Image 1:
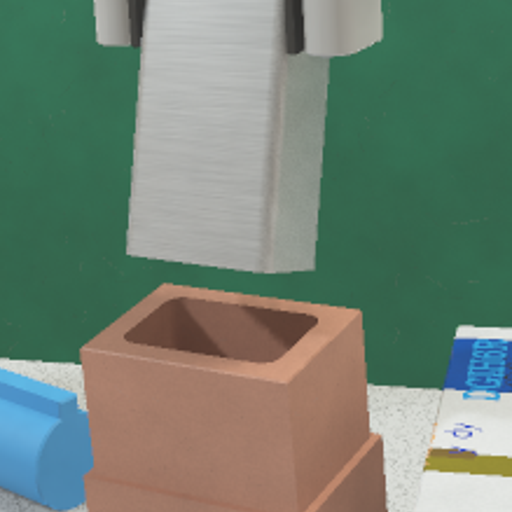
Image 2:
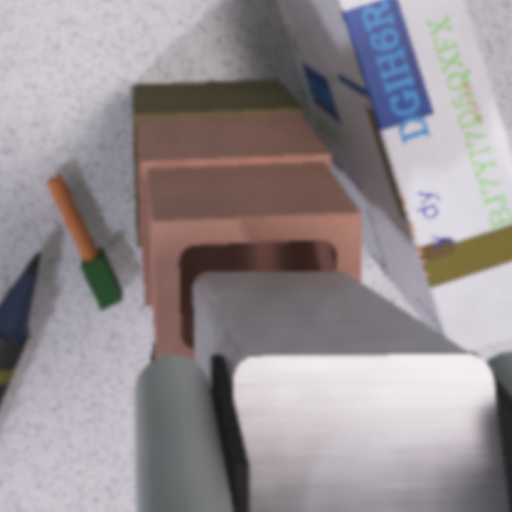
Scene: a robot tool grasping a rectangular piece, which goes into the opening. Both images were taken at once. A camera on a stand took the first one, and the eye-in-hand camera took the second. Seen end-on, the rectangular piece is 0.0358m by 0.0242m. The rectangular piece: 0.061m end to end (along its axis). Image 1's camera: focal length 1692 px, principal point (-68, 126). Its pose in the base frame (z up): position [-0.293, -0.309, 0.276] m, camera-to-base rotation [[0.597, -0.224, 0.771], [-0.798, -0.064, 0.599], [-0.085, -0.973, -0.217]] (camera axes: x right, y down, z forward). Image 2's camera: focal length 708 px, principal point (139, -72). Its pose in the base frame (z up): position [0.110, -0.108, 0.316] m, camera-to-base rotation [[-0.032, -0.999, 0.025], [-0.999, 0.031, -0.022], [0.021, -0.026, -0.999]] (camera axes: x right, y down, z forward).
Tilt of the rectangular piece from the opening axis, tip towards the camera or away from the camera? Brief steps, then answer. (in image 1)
If it were straight, the rectangular piece would be seen about 68° from end-on
It's seen about 85° from end-on
Its back end leans 85 - 68 = 17° away from the camera, so its tip points towards the camera
Answer: towards
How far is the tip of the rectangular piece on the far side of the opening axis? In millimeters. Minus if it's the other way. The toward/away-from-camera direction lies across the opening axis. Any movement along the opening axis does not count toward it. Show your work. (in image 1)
Image 1: tip at (219, 261), opening at (220, 328)
Image 2: tip at (276, 332), opening at (259, 295)
Let g be the gap along the axis, d the offset away from image 1's camera, and s the offset to the right in image 1
s ≈ 1.2 mm
In image 1 it looks 14.5 mm out along the axis: 0.91 g + 0.41 d = 14.5
In image 2 it looks 7.9 mm out along the axis: 0.54 g - 0.82 d - 0.18 s = 7.9
Solving: g = 15.7 mm, d = 0.5 mm
Answer: 0.5
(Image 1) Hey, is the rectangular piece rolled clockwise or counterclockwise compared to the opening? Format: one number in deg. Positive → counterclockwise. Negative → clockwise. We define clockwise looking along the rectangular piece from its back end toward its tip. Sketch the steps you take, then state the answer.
Across its tip, its midline runs from (149, 252) to (293, 271)
Matched to the opening, that would run from (148, 252) to (294, 271)
So it's rolled about 2° clockwise
Answer: -2
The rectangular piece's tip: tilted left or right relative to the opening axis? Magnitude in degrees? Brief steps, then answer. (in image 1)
Tip at (219, 261)
50 mm back along its center line: (236, 34)
If it were straight, that would be at (198, 42)
The difference has a component of 39.2 px right
At about 4.71 px/mm, that's 39.2 / 4.71 = 8.3 mm
Its back end leans asin(8.3 / 50) = 10° that way, so its tip points left
Answer: 10° left
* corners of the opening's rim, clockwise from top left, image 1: (116, 340), (173, 295), (324, 316), (272, 365)
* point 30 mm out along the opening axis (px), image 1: (208, 202)
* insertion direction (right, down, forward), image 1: [0.14, 0.95, 0.28]
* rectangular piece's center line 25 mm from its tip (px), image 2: (304, 370)
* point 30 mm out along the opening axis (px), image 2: (288, 383)
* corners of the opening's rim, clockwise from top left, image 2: (178, 245), (337, 238), (338, 344), (181, 351)
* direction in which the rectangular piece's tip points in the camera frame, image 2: [-0.02, 0.28, 0.96]
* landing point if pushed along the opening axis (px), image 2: (262, 291)
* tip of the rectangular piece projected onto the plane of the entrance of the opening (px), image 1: (225, 327)
